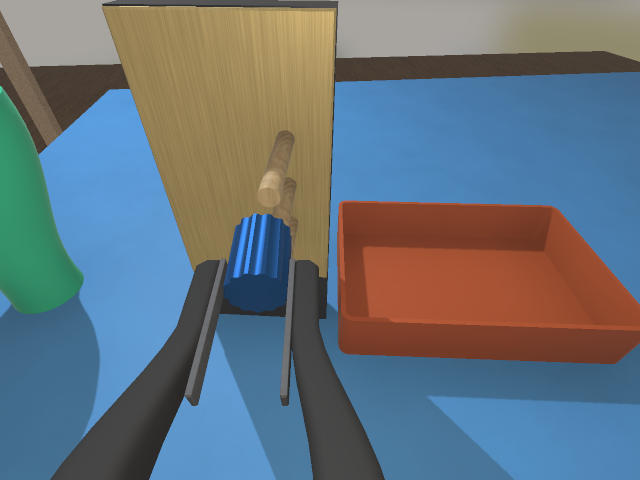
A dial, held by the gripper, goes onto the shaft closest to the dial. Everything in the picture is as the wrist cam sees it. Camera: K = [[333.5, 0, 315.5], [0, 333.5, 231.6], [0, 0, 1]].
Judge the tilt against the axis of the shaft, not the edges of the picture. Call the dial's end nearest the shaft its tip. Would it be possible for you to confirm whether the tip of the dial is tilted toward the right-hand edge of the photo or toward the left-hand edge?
It is tilted toward the left-hand edge.

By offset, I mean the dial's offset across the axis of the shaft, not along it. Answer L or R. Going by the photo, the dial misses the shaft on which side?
R

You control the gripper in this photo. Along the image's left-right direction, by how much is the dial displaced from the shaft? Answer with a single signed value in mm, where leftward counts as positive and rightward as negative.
-1 mm

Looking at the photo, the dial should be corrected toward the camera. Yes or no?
Yes

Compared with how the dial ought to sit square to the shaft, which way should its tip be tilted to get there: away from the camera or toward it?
Away from the camera
